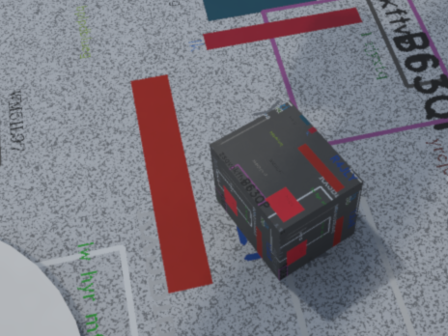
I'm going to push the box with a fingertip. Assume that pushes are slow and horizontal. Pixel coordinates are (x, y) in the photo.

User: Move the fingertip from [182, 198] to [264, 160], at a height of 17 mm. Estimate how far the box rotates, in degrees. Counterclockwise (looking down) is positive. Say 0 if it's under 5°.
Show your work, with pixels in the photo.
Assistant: In the photo, it goes mostly right.
The center of mass is at [284, 190]. Projected to the push's height, it's at [284, 201].
The push's line passes above the center of mass.
Pushing right, above the center of mass, turns it clockwise.
Answer: -41
